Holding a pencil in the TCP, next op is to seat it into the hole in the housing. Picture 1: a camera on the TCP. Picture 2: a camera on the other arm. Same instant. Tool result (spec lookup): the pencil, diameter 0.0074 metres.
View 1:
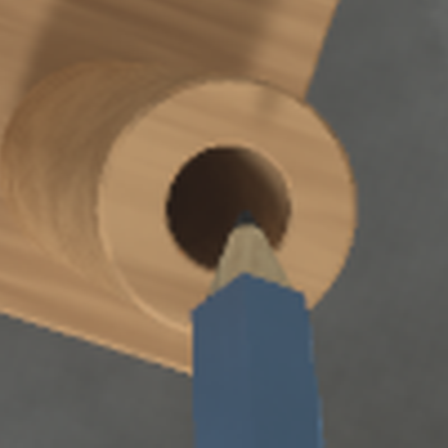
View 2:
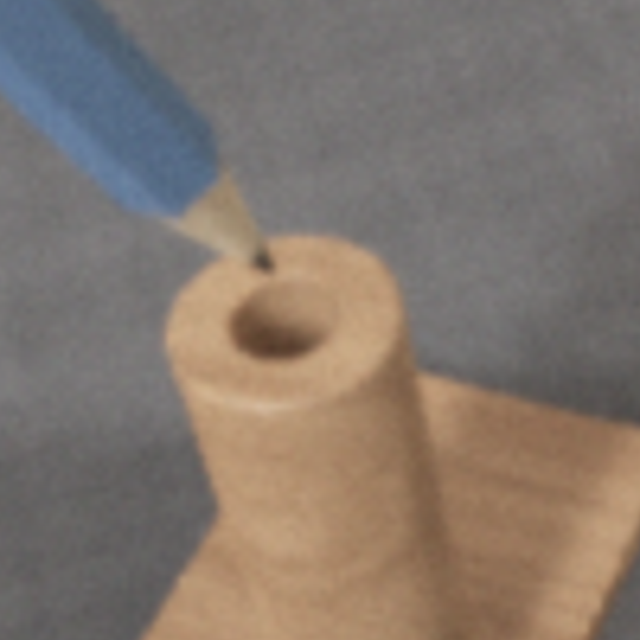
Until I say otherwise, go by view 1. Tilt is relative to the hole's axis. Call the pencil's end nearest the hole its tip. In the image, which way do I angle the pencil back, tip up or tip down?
Tip down

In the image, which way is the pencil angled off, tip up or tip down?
Tip up

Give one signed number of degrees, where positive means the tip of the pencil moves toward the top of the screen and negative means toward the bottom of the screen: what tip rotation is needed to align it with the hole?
-19

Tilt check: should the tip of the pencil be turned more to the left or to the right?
left
